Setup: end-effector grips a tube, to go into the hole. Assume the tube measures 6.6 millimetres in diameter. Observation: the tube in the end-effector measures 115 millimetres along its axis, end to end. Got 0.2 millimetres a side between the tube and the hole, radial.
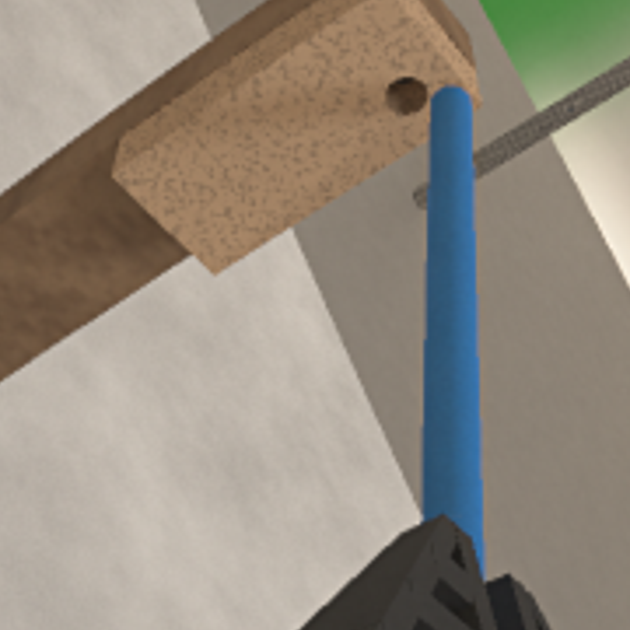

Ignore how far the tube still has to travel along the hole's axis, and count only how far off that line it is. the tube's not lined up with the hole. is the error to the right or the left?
to the right
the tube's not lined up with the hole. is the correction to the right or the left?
to the left
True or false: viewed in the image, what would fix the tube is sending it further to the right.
False
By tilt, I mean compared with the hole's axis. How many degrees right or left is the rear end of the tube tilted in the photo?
5° left.
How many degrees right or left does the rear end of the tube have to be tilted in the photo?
5° right.
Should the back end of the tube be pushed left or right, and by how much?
Right, 5°
